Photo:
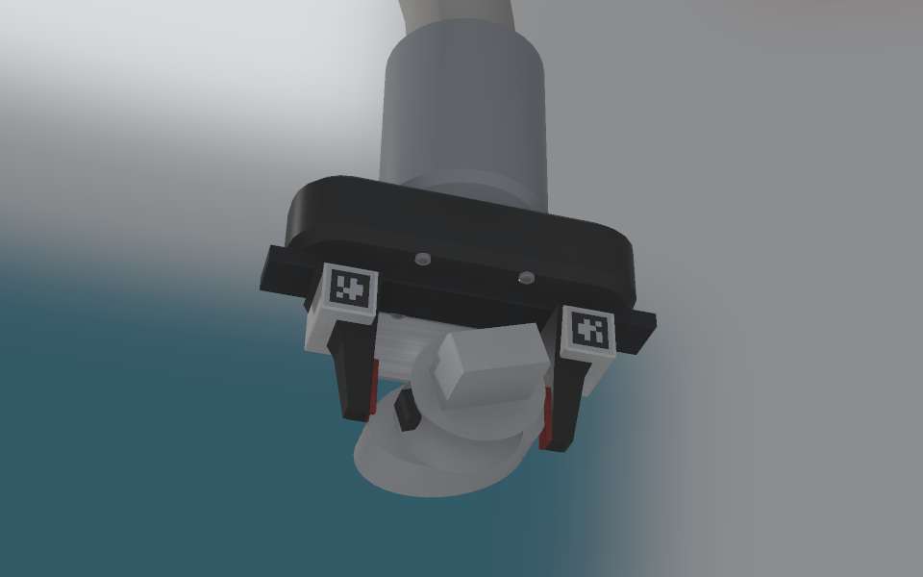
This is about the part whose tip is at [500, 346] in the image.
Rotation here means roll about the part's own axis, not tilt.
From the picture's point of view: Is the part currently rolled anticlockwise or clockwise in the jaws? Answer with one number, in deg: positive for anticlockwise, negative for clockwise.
18
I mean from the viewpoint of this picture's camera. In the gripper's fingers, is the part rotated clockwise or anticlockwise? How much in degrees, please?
Anticlockwise, 18 degrees
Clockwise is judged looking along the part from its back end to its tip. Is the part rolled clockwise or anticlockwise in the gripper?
Clockwise
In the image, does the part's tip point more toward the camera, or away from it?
Toward
